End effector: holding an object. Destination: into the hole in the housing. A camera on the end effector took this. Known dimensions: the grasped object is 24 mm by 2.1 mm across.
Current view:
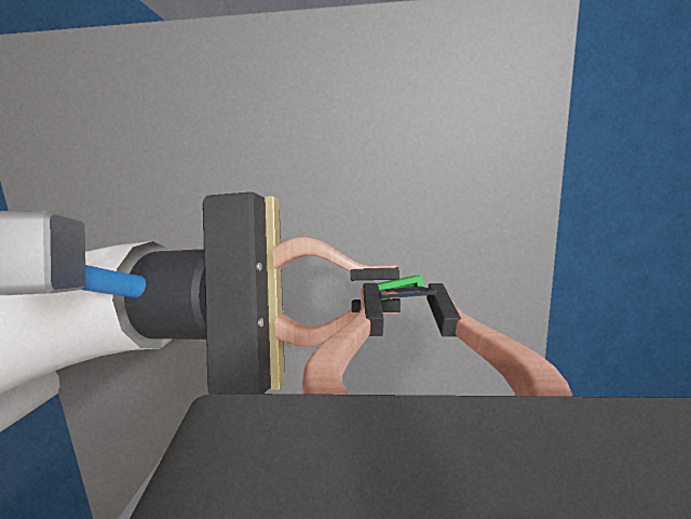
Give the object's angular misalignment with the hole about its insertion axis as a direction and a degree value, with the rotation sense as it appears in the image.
clockwise 8 deg

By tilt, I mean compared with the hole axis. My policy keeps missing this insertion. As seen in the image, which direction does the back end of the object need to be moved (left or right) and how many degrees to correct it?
Left, 2 degrees

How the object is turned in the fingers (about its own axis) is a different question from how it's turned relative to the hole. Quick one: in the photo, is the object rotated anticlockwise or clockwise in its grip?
It's rotated anticlockwise in its grip.
